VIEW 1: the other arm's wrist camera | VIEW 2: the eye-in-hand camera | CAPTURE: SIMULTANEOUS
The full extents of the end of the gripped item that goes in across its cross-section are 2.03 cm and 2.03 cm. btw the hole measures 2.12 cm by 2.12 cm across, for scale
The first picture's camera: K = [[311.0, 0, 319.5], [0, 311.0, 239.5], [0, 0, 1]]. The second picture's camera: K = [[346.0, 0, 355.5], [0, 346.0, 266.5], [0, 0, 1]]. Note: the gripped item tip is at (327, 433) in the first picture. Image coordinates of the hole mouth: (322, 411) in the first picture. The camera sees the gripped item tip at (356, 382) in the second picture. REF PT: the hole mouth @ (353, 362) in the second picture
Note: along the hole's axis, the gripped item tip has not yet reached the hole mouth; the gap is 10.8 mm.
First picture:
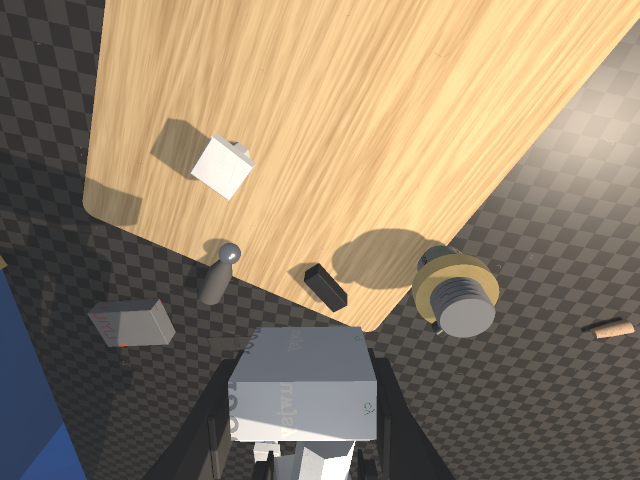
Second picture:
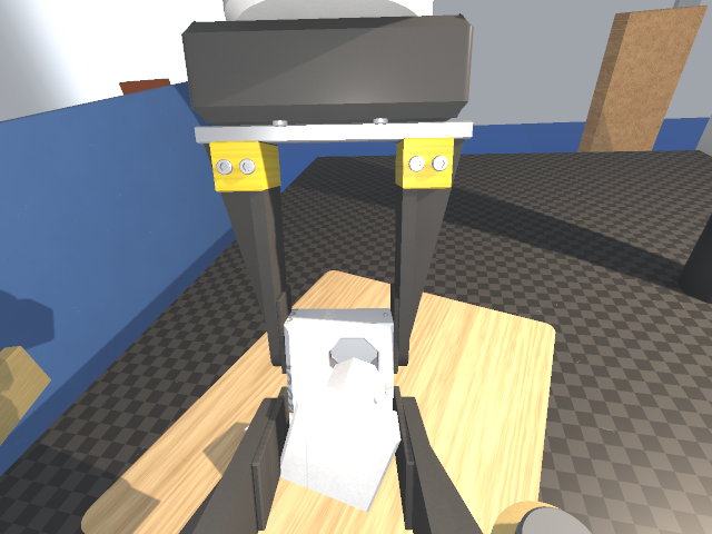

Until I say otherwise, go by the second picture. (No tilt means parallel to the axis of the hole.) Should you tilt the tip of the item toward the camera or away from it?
away
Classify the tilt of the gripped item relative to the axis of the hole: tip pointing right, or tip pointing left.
Right
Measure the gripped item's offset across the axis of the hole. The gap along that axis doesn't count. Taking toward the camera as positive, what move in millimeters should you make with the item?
2 mm
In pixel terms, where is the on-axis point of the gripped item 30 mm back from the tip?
(339, 442)
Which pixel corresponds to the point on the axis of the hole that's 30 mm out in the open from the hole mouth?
(350, 405)
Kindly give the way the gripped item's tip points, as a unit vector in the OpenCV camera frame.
[0.18, -0.31, 0.93]
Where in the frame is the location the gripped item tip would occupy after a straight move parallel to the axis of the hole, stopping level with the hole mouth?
(357, 368)
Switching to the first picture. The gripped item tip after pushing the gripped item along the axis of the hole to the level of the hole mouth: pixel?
(326, 407)
